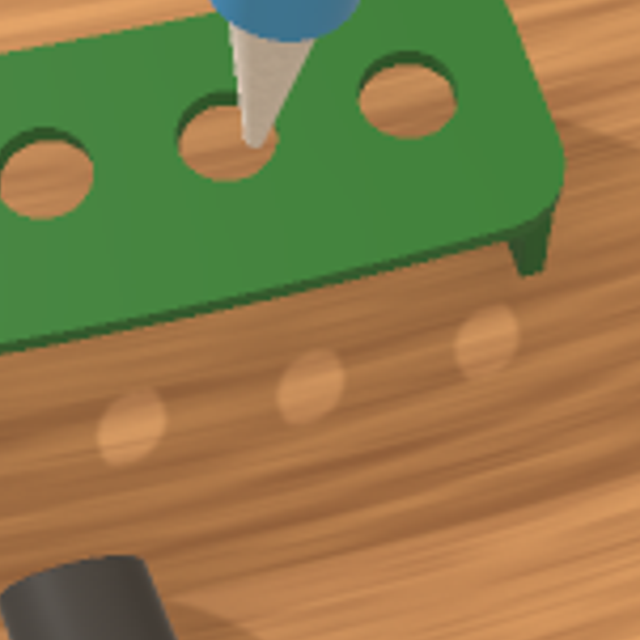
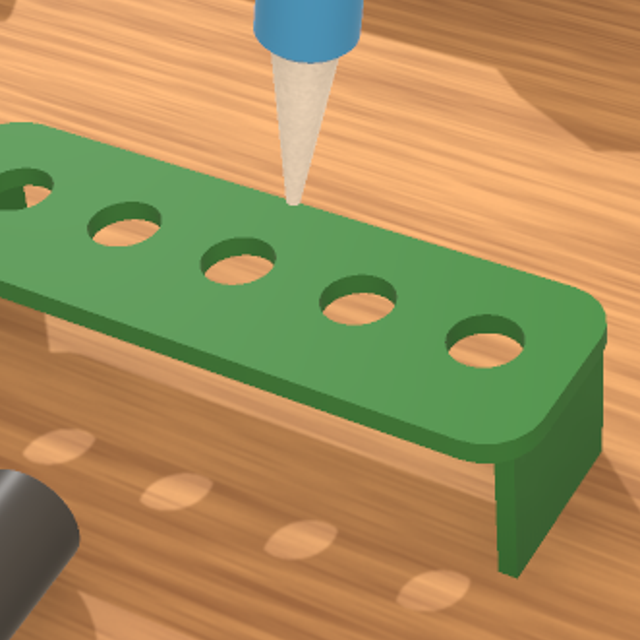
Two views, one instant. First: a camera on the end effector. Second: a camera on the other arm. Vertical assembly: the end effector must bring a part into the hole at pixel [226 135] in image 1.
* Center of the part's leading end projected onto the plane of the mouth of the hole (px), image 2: [310, 367]
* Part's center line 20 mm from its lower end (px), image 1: [273, 21]
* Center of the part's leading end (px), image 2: [293, 201]
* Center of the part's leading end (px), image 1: [254, 139]
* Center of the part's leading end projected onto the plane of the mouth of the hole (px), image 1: [275, 255]
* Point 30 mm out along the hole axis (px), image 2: [343, 125]
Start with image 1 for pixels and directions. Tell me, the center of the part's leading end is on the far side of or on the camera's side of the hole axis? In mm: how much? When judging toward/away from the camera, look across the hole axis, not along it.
Camera's side, 15.1 mm
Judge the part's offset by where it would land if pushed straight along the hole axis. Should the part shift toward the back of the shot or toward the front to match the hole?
Toward the back
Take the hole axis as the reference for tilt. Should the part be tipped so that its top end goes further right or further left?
left
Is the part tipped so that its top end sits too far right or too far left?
right
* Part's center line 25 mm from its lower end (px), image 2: [306, 43]
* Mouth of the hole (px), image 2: [358, 299]
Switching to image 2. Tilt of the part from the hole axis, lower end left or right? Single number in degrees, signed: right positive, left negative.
-8.0
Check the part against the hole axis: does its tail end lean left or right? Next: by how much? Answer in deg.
Right, 8.0 deg
